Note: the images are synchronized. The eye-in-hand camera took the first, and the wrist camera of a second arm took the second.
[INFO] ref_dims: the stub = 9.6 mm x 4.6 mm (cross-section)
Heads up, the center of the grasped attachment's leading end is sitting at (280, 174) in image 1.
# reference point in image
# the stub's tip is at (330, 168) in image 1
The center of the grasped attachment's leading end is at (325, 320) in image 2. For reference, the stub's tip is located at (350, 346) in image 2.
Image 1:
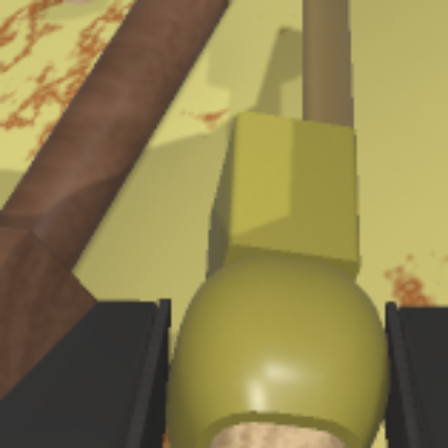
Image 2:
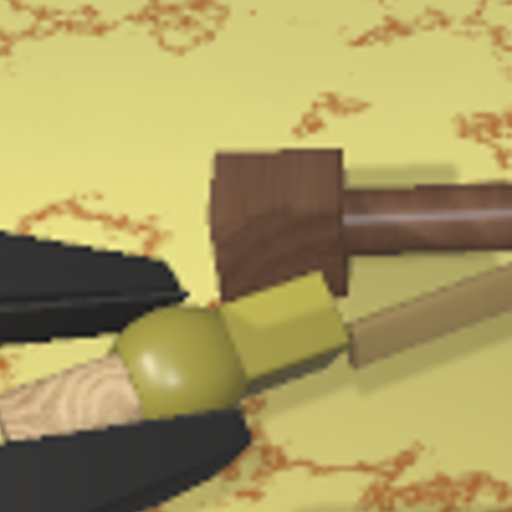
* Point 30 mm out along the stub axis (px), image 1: (335, 406)
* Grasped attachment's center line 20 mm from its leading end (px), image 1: (277, 329)
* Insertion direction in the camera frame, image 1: [0.00, -0.66, 0.75]
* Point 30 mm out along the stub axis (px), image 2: (181, 410)
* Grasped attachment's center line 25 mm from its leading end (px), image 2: (183, 371)
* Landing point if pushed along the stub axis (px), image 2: (337, 315)
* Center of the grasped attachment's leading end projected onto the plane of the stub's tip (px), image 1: (280, 158)

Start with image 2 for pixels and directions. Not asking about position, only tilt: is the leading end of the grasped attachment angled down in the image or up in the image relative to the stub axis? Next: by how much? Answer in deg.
0°

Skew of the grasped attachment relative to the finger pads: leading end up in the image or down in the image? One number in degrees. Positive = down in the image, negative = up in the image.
0

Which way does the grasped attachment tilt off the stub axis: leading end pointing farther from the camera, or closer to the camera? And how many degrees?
0°

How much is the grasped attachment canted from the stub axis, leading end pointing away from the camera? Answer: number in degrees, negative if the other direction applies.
0

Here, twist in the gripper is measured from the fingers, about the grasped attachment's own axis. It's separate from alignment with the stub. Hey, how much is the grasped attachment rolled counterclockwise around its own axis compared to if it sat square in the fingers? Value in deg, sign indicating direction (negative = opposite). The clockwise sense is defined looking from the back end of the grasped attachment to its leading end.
-11

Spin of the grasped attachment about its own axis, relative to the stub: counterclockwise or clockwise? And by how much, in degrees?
38° clockwise
